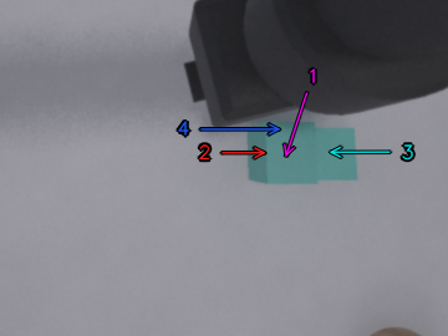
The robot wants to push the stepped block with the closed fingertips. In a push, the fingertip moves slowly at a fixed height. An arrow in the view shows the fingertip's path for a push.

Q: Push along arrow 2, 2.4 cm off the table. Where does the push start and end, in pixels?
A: From (222, 152) to (264, 152)

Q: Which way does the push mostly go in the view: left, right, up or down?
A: right

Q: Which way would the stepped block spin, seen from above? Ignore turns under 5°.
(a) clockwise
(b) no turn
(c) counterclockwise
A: b
